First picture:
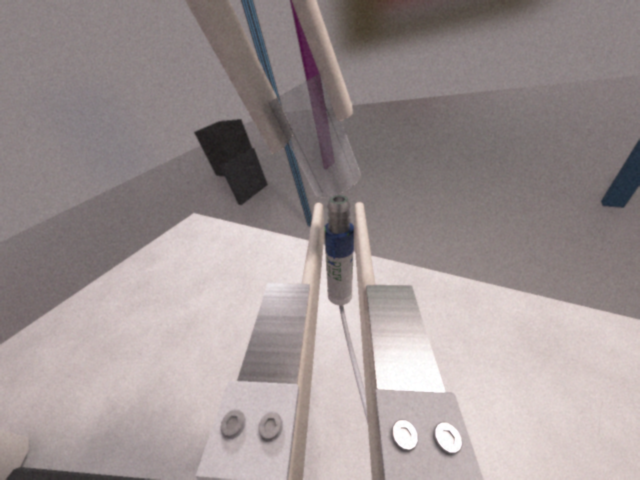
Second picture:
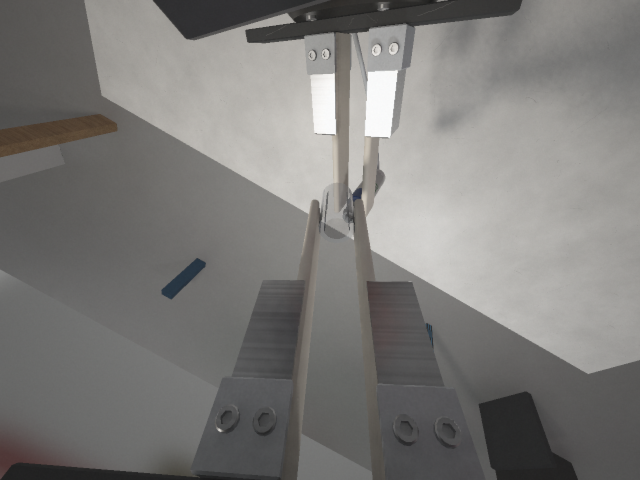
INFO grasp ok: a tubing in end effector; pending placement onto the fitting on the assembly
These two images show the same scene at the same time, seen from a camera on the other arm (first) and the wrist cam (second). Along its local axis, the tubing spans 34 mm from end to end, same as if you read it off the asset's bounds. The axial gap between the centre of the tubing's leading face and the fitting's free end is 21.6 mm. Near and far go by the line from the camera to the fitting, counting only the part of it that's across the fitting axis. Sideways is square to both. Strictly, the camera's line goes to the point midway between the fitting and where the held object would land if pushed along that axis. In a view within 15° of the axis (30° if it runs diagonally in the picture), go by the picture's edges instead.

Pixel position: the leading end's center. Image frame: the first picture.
(337, 184)
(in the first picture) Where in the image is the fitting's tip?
(338, 199)
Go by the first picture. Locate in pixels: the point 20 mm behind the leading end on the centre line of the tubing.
(314, 132)
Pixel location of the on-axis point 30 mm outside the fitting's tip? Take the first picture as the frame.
(338, 139)
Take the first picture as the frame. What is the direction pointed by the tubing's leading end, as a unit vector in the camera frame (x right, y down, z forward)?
[0.42, 0.75, 0.51]
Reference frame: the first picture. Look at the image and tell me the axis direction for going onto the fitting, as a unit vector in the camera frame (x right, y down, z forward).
[0.06, 0.79, 0.61]
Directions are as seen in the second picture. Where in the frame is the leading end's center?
(337, 196)
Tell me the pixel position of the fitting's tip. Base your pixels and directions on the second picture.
(348, 217)
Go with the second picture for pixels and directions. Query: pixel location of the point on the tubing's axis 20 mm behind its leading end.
(336, 214)
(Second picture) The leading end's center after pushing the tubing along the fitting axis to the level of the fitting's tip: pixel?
(349, 182)
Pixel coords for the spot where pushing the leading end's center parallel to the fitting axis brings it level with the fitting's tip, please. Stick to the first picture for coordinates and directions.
(338, 230)
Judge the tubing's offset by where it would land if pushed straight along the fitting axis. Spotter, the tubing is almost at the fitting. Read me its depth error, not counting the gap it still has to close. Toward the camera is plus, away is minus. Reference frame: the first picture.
+28.4 mm
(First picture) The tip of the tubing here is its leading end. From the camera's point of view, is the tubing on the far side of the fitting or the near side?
The near side
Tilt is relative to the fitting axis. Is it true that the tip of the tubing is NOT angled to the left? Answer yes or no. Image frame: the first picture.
yes
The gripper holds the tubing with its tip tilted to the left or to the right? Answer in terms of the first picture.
The tip is tilted to the right.
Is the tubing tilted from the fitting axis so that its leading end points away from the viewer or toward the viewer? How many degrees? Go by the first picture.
2 degrees toward
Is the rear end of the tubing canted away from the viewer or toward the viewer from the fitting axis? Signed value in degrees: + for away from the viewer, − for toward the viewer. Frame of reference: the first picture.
2
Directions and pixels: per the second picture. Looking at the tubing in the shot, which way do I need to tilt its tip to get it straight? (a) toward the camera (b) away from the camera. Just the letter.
a
